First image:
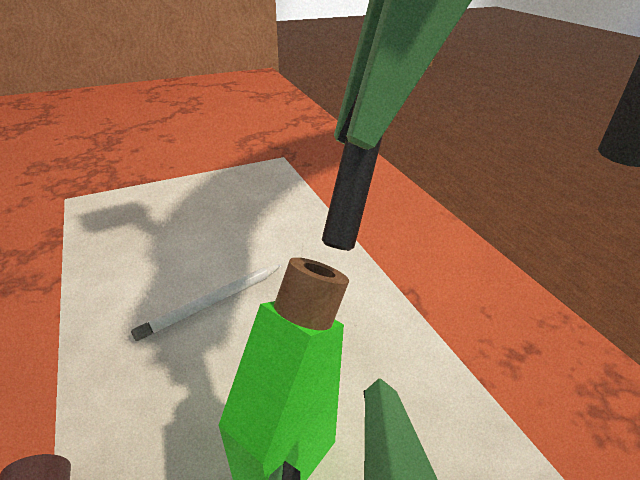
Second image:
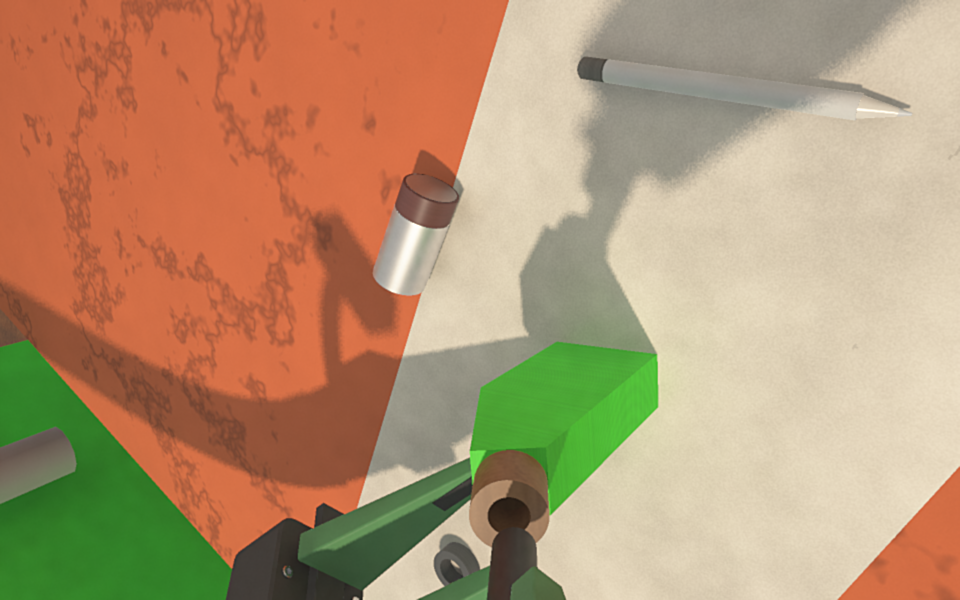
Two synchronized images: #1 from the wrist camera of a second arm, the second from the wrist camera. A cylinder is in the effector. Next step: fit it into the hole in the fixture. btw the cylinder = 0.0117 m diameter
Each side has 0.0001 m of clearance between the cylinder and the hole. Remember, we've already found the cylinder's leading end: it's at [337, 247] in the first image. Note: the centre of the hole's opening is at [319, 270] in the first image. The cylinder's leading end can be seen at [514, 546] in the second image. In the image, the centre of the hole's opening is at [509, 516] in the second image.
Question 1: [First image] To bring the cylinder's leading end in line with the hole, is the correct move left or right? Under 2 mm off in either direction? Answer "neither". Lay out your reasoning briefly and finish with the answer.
Tip at [337, 247], hole at [319, 270]
Gap along the axis ≈ 9.7 mm
Pushed straight in, it lands at [327, 272]
Its miss has a component of 8.4 px right
Scale that way ≈ 2.88 px/mm
Offset = 8.4 / 2.88 = 2.9 mm
=> Left
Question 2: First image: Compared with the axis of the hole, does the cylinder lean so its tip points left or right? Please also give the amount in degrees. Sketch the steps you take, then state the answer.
Tip at [337, 247]
30 mm back along its center line: [358, 161]
If it were straight, that would be at [368, 163]
The difference has a component of 10.1 px left
At about 3.01 px/mm, that's 10.1 / 3.01 = 3.4 mm
Its back end leans asin(3.4 / 30) = 7° that way, so its tip points right
=> Right, 7°
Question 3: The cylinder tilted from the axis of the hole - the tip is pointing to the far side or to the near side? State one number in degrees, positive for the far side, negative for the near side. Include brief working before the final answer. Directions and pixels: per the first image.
If it were straight, the cylinder would be seen about 79° from end-on
It's seen about 83° from end-on
Its back end leans 83 - 79 = 4° to the far side, so its tip points to the near side
=> -4
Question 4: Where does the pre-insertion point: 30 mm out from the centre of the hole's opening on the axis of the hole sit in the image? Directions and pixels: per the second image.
[505, 590]
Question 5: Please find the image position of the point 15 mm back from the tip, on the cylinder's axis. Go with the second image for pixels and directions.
[513, 577]
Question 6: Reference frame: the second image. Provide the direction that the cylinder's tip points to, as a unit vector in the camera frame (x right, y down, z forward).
[0.06, -0.12, 0.99]
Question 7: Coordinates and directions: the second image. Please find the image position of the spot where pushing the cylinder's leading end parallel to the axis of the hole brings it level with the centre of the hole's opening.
[514, 524]
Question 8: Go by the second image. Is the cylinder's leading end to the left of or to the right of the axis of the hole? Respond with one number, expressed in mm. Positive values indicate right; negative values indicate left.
1.7
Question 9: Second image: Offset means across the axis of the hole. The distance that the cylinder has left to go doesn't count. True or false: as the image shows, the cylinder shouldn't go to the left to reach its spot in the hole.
False
